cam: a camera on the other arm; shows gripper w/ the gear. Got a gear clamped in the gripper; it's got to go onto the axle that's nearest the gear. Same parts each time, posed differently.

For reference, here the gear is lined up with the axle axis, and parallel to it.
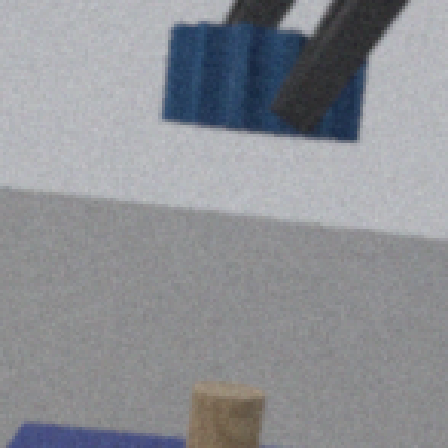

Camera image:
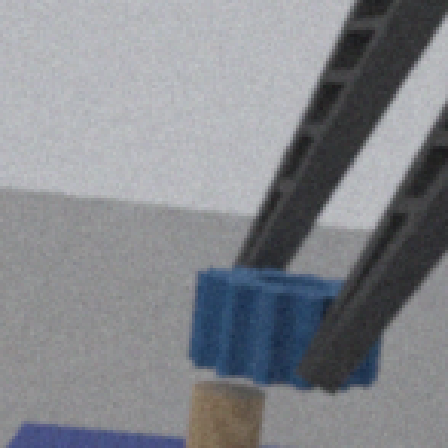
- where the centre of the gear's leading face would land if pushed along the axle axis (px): (279, 389)

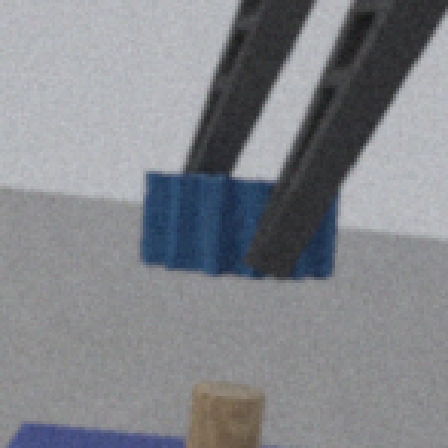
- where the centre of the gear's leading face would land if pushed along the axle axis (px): (223, 386)

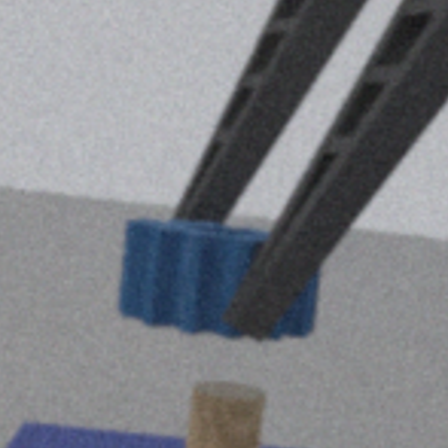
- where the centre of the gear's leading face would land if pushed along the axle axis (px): (207, 389)

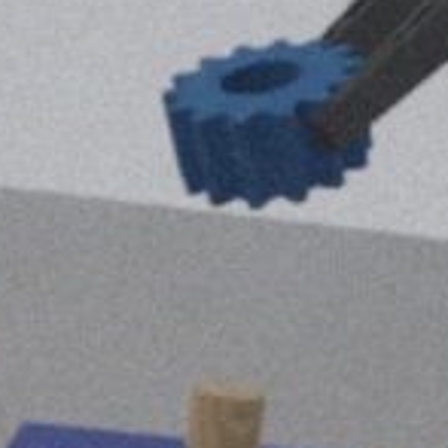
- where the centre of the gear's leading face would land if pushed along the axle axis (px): (249, 388)

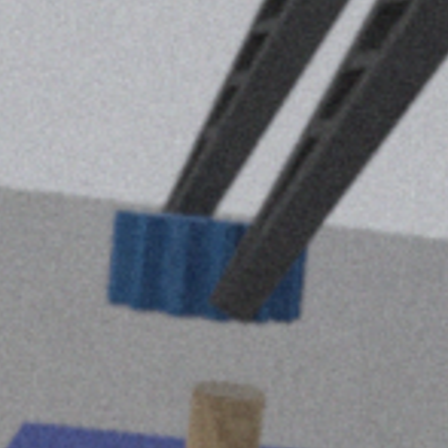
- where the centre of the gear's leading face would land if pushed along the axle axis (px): (195, 384)

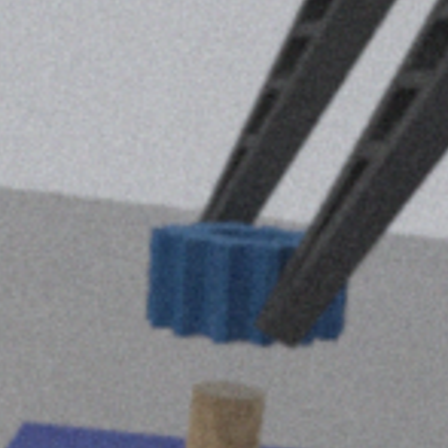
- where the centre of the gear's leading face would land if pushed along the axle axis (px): (237, 393)

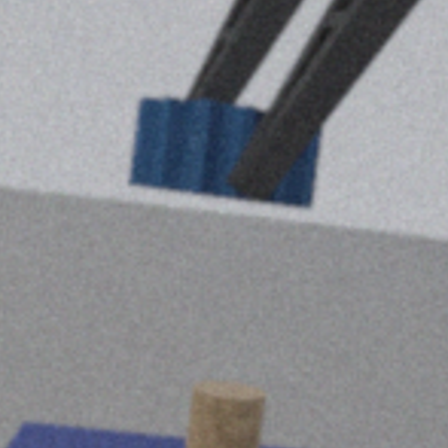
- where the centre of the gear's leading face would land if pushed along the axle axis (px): (200, 371)
